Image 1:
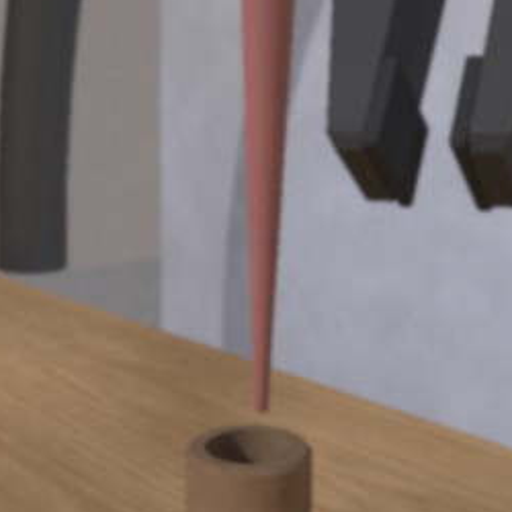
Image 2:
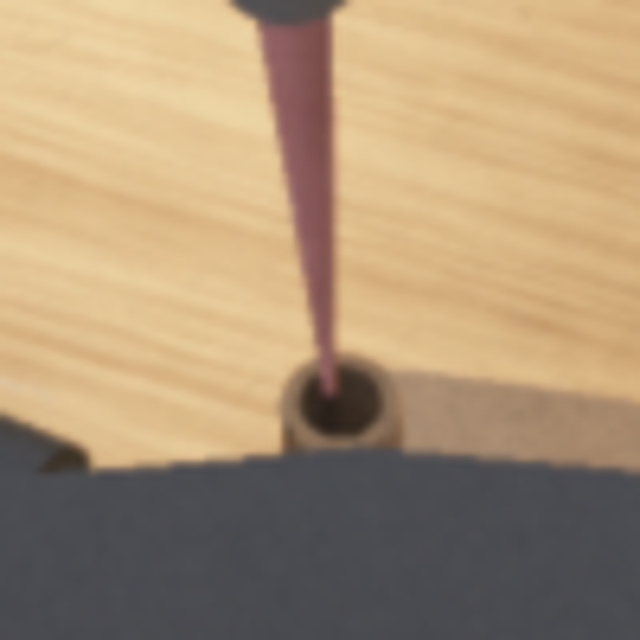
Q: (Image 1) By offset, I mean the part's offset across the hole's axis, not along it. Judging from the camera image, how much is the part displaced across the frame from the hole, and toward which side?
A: 1 mm toward the right

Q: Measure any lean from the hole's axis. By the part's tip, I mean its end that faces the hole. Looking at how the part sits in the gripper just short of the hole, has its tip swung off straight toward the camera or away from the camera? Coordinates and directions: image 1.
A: Its tip has swung 3° away from the camera.
